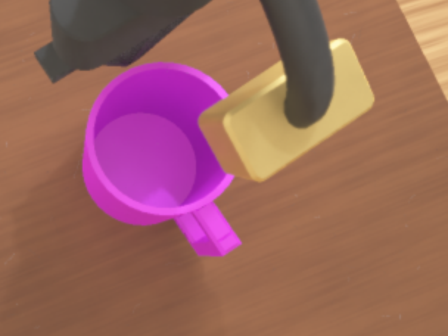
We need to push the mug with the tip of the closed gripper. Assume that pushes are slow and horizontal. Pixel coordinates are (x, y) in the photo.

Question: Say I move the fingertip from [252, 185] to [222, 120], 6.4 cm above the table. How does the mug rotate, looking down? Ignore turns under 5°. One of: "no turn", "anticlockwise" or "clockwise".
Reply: anticlockwise

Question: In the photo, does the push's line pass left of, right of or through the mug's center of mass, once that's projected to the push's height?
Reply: Right of it

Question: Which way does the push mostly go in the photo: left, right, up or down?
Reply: up
